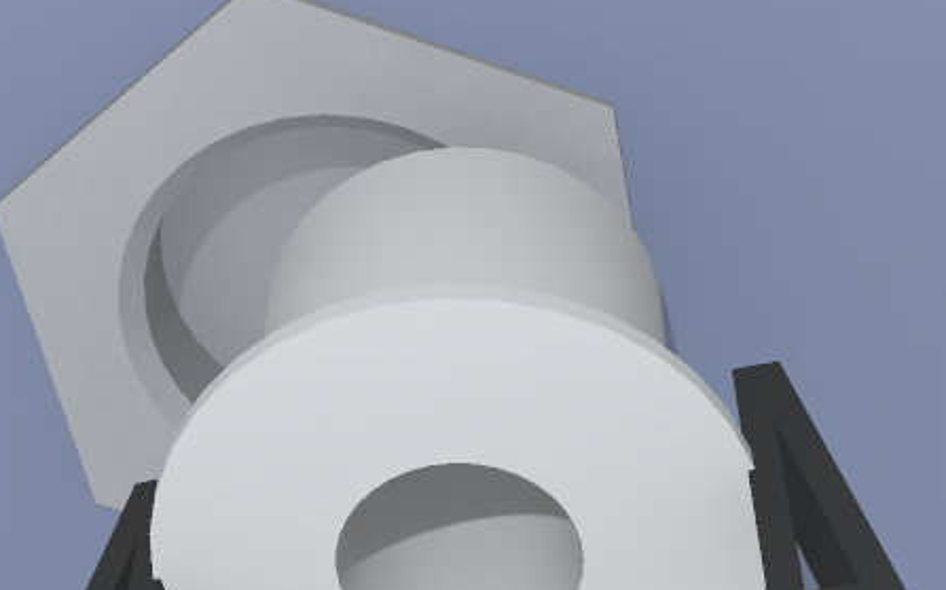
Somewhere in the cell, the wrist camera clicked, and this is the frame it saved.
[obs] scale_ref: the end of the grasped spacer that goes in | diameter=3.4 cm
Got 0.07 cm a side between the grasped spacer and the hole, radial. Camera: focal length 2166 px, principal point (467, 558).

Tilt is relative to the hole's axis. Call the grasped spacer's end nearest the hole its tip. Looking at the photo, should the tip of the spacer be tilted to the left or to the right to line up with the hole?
To the right.
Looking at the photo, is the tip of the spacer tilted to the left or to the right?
To the left.
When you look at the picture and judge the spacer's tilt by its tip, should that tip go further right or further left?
The tip should go further right.
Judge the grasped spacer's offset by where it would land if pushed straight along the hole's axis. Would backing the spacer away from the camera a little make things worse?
No
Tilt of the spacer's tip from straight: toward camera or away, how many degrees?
Toward, 2°
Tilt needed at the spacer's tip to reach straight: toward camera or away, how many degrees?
Away, 2°
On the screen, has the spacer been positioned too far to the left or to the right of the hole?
It has been positioned too far to the right.
